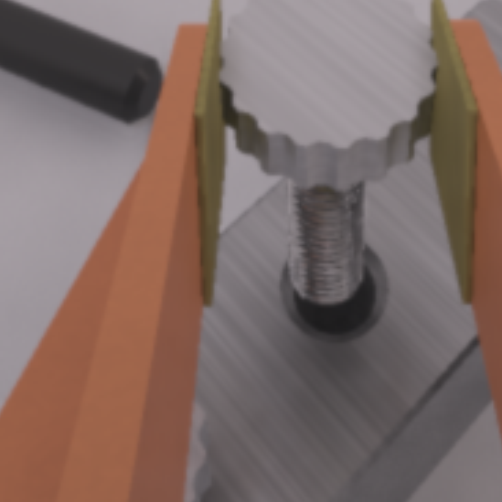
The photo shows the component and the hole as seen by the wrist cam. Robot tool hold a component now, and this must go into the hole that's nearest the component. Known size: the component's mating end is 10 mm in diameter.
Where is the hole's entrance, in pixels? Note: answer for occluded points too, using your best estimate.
[334, 285]

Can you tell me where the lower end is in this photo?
[325, 270]

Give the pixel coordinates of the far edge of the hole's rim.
[332, 244]

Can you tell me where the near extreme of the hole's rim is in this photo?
[336, 329]

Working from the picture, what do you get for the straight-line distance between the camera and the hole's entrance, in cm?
15.6 cm

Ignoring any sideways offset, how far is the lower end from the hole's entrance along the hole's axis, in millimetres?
2.2 mm

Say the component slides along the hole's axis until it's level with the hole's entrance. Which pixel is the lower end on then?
[326, 277]

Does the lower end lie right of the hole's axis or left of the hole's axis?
left

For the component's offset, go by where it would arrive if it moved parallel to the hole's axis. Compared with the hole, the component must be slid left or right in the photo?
Right

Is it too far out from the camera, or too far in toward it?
Too far out from the camera, 1.1 mm.

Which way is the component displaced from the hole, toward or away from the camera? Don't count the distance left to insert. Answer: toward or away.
away
